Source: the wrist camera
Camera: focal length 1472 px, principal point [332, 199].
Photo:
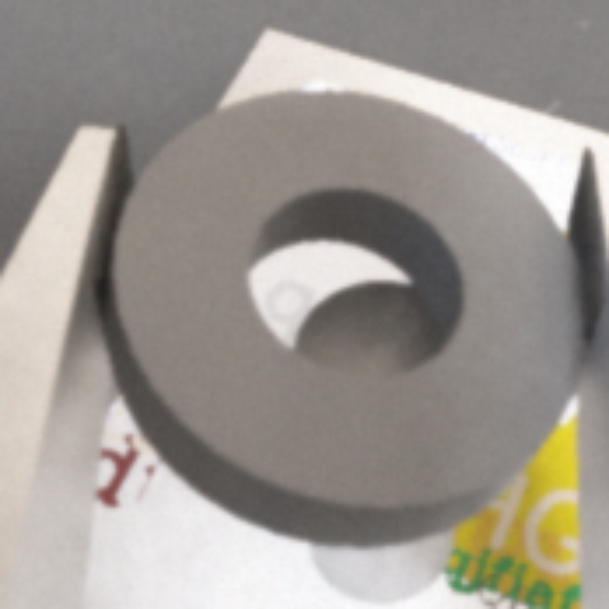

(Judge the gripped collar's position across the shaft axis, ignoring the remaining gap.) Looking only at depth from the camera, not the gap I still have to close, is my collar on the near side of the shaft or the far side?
It's on the near side.

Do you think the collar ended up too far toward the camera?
Yes

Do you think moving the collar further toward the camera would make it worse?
Yes

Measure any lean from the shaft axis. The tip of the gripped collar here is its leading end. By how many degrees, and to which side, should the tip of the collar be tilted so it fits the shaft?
13.7° to the right

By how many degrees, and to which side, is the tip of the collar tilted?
13.7° to the left

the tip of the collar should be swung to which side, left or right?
right

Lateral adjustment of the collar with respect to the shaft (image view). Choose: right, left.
Right

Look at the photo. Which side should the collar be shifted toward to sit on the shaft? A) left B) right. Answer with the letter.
B

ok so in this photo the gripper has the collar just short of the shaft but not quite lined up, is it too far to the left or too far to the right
too far to the left
